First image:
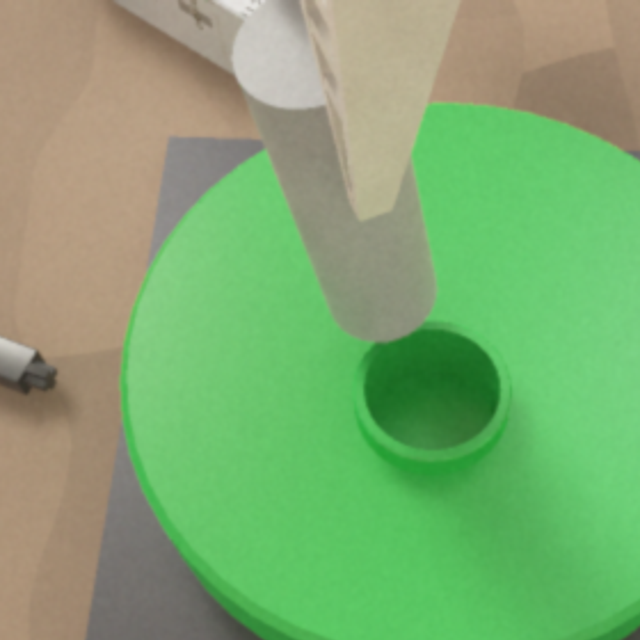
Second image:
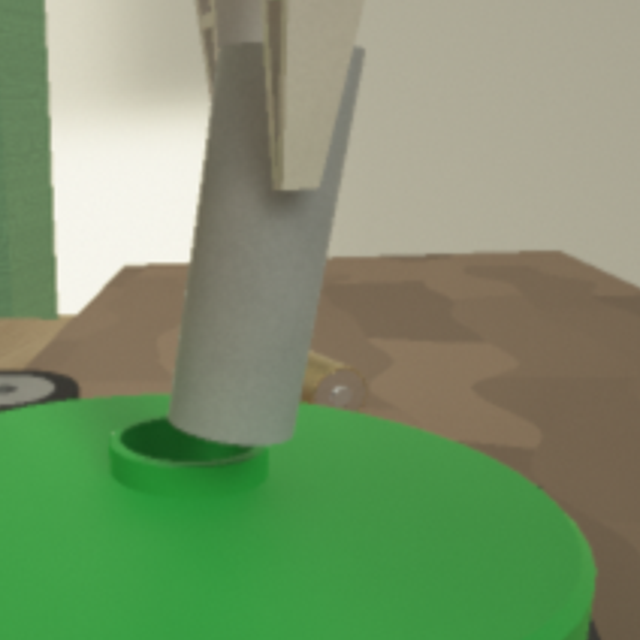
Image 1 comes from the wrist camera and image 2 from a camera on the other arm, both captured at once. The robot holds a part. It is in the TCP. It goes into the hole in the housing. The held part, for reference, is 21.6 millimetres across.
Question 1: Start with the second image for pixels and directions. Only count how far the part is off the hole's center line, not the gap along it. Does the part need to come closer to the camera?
No.
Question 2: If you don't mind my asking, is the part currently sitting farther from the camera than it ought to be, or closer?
closer
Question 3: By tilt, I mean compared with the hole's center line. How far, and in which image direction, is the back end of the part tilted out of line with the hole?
7° to the right
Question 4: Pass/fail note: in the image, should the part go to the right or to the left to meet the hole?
To the left
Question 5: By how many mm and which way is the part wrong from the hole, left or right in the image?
7.7 mm right
